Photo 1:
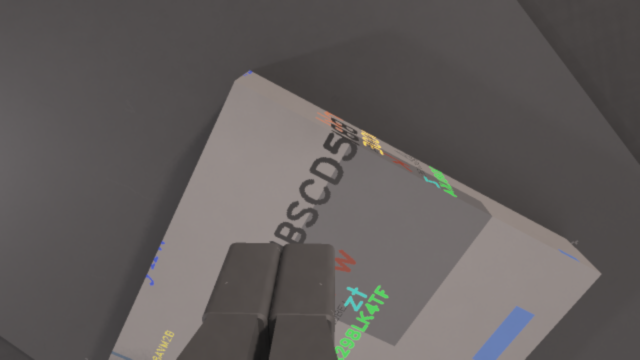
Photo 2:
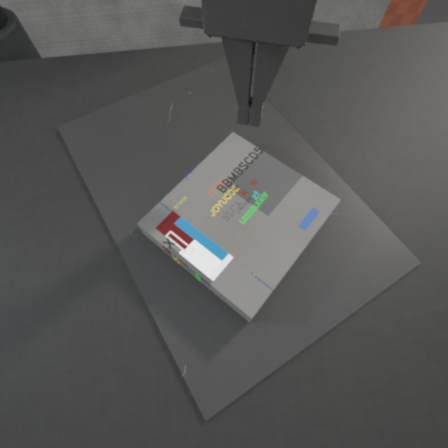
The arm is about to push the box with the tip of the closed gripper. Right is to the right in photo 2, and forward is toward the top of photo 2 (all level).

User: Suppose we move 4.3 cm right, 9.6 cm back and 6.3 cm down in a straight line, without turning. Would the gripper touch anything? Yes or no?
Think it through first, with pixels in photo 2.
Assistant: Path of the gripper's tip: [249, 119] to [292, 244]
Height above the table: 7.8 cm to 1.5 cm
After 10.5 cm, a finger hits the box at [287, 234].
Answer: Yes
